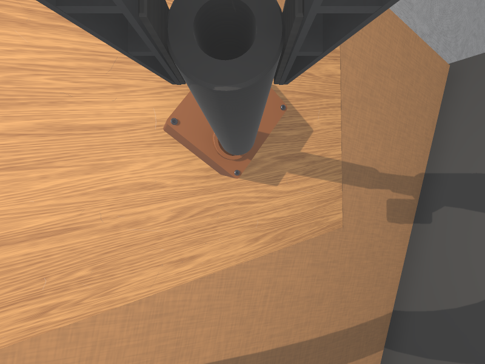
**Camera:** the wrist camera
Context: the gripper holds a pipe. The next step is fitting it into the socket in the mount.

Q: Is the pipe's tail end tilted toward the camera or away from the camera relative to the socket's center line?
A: Toward

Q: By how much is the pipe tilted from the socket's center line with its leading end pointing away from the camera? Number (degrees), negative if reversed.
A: 22.5

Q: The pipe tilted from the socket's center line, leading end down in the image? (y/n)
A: Yes

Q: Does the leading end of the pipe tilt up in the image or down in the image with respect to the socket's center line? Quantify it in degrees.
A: Down, 12.4°

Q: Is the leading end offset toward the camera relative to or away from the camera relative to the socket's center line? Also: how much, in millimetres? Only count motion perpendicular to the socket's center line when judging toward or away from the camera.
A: Toward, 2.1 mm

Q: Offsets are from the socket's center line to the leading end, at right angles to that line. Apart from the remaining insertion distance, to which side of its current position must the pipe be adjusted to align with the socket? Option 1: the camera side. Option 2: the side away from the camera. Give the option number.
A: 2
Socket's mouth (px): (233, 139)
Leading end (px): (237, 137)
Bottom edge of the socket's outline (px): (236, 155)
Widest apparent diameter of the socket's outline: 34 px
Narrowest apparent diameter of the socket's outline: 30 px
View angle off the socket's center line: 22.5°
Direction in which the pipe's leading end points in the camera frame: [0.00, 0.00, 1.00]

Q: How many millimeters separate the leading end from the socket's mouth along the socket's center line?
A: Hard to tell from this far: probably 11 to 32 mm. A closer look would settle it.
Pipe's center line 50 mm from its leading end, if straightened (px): (265, 131)
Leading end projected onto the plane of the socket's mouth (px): (231, 138)
